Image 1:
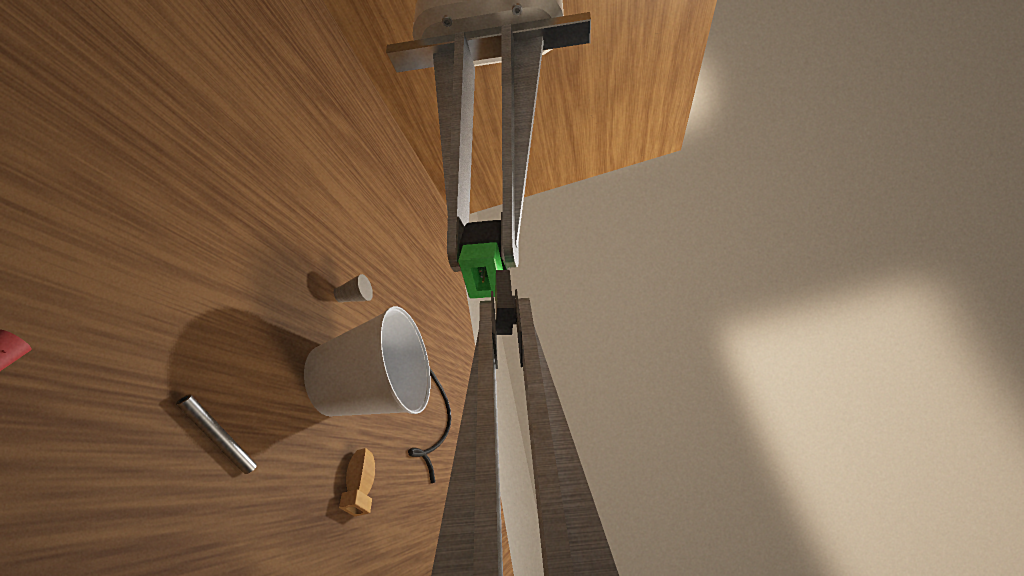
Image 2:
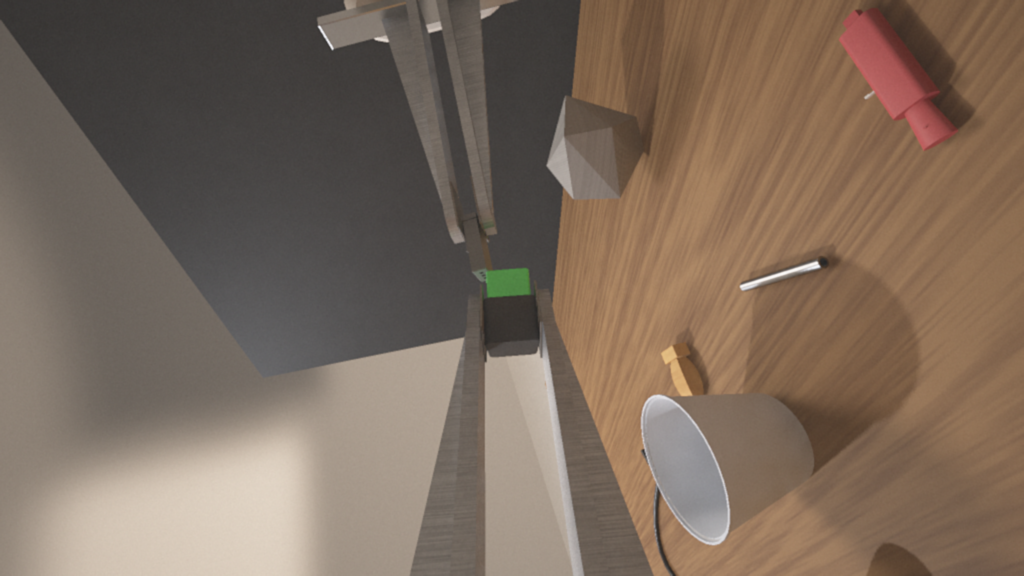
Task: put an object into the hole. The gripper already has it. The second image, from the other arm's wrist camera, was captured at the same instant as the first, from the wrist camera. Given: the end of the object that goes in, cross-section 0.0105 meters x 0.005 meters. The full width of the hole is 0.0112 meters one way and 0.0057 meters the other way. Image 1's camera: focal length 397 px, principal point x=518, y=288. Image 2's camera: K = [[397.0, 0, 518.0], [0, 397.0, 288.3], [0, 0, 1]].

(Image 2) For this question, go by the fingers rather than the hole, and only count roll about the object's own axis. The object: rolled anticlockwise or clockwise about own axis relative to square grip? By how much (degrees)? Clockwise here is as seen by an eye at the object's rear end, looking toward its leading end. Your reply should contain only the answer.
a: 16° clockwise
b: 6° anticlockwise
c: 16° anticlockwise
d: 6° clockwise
d
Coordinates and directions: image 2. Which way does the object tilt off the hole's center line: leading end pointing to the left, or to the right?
right
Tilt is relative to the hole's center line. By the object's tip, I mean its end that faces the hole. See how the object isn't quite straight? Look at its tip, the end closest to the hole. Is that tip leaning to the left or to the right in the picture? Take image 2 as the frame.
Right
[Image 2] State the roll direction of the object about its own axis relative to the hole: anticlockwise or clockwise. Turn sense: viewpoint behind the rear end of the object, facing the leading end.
clockwise
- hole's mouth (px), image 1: x=481, y=279
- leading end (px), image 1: x=502, y=281
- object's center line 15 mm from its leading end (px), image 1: x=503, y=308
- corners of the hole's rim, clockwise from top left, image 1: x=470, y=267, x=485, y=266, x=491, y=290, x=476, y=291
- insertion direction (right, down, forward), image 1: [0.06, -0.64, 0.76]
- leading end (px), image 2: x=483, y=275
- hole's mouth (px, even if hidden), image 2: x=508, y=280
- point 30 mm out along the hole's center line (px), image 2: x=502, y=205
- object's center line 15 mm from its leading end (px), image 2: x=476, y=237
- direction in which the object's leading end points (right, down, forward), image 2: [0.21, 0.91, -0.35]
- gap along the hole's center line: 0.0023 m
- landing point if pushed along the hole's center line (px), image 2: x=483, y=281
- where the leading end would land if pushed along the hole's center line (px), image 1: x=502, y=277
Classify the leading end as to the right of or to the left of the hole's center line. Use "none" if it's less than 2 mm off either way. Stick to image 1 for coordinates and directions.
right
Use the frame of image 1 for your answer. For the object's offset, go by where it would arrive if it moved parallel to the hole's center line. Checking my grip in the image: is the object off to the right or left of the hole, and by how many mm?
Right, 7.8 mm
